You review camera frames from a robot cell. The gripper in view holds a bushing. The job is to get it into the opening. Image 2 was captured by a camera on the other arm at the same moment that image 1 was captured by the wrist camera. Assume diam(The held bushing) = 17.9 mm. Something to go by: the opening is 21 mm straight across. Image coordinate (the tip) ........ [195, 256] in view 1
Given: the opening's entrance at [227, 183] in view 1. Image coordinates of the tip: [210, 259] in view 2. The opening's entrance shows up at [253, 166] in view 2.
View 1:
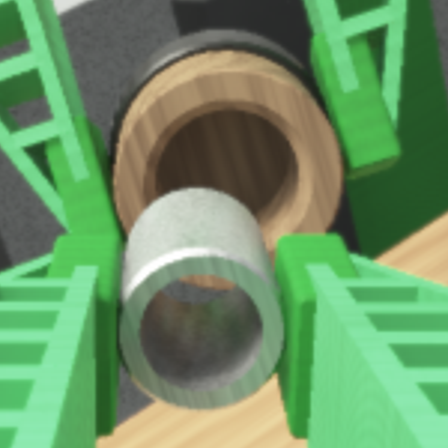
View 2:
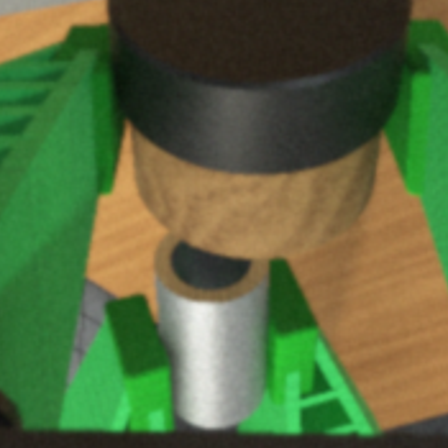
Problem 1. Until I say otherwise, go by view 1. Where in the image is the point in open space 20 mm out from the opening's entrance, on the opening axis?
[236, 223]

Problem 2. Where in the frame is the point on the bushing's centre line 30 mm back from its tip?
[200, 328]

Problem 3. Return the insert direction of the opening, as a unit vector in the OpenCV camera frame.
[0.08, -0.37, 0.93]

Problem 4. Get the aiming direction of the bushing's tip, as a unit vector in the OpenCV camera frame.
[0.09, -0.31, 0.95]

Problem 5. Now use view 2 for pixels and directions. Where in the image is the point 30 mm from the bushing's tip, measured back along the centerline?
[214, 378]

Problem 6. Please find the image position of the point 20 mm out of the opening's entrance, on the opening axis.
[251, 258]

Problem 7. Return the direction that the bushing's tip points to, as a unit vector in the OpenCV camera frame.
[-0.06, -0.79, -0.61]

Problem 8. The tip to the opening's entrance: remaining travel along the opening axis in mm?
22.5 mm

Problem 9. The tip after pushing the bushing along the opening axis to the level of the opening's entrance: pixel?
[208, 156]

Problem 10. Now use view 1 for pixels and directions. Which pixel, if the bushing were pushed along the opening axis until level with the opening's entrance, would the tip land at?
[191, 208]

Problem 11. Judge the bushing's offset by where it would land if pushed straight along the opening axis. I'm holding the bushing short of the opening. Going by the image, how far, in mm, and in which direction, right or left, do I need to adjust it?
5.8 mm, right

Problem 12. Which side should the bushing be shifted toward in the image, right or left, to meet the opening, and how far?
Right, 5.8 mm

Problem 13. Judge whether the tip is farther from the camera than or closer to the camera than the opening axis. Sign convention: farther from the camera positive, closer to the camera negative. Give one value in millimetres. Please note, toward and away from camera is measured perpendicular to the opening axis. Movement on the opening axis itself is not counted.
2.9

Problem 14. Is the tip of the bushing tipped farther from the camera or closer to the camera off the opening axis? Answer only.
farther

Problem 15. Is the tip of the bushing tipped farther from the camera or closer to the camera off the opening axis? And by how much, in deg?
farther, 4 deg
